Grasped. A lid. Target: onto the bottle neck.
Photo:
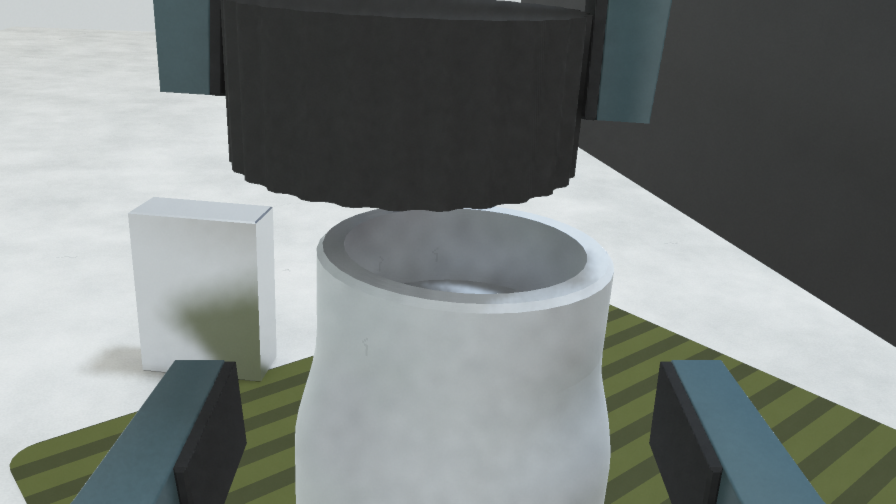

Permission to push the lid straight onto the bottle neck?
Not yet. Move the lid 10 mm to the right. Then push it straight on.

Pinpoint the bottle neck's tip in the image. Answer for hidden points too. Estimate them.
(465, 244)

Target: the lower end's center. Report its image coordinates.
(404, 158)

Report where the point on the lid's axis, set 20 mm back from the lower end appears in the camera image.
(408, 19)

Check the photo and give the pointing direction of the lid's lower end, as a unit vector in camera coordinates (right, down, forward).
[-0.05, 0.93, 0.36]

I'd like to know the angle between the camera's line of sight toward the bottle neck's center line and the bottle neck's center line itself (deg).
70°

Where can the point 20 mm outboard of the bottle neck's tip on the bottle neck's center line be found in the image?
(474, 117)

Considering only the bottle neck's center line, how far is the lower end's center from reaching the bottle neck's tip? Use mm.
13 mm

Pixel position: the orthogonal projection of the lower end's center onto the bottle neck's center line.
(471, 161)

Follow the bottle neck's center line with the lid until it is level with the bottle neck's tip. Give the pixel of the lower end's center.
(401, 242)

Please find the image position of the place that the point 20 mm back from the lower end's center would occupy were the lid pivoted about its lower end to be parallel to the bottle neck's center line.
(409, 19)
